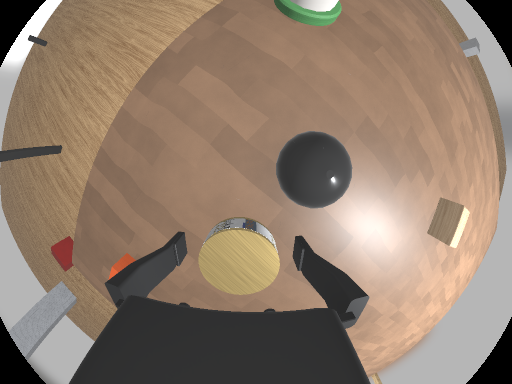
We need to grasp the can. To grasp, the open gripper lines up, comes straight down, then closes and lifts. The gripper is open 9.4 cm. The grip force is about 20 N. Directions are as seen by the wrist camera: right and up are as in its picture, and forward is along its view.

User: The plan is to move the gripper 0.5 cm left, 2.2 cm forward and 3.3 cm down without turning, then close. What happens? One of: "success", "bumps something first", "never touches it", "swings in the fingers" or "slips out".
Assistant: never touches it

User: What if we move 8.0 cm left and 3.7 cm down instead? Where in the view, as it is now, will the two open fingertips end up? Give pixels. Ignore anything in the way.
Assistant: (125, 266) and (205, 281)

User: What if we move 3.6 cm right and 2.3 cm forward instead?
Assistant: (230, 238) and (323, 238)

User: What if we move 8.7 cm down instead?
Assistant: (196, 319) and (287, 322)
